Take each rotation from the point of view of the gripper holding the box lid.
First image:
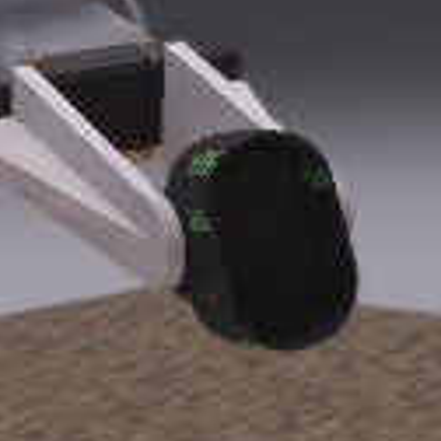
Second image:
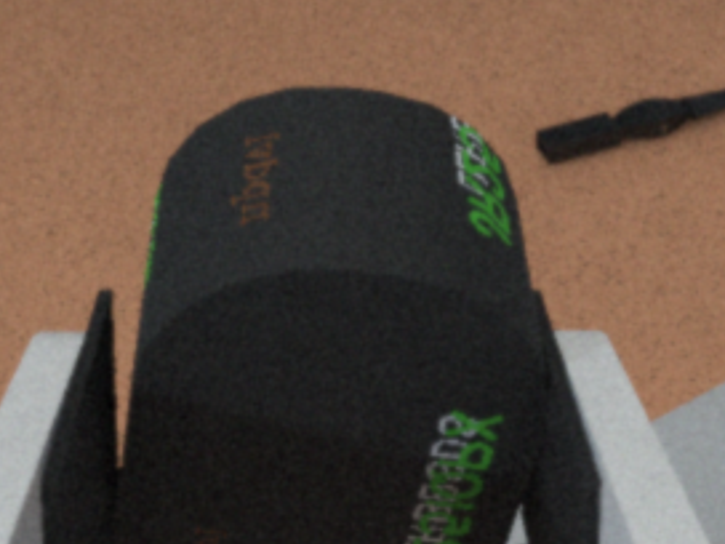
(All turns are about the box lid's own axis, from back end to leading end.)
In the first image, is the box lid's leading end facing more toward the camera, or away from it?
Toward

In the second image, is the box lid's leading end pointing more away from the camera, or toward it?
Away

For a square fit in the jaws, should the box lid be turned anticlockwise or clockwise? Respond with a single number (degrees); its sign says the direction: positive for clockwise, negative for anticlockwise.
-9
